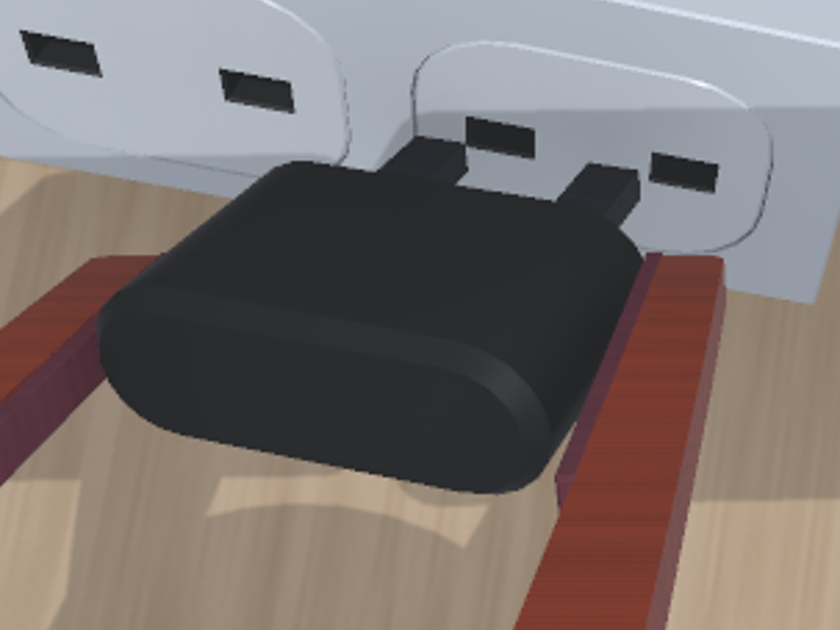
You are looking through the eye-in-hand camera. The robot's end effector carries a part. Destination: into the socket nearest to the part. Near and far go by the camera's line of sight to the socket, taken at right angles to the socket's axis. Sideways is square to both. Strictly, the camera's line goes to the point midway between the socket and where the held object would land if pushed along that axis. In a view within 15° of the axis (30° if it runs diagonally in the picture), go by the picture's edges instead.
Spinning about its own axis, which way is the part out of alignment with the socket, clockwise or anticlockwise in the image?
It's out anticlockwise.

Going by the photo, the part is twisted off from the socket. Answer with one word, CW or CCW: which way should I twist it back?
CW

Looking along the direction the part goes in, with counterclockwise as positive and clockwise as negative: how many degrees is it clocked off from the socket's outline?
13°

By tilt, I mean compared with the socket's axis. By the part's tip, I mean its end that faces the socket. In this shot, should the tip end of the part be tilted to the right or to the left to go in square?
It should be tilted to the left.

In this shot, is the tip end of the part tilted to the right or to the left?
It's tilted to the right.

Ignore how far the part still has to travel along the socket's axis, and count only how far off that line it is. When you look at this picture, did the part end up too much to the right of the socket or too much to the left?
left

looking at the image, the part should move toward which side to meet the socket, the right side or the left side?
the right side

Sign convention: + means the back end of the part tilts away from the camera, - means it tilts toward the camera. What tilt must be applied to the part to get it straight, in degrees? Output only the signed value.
+14
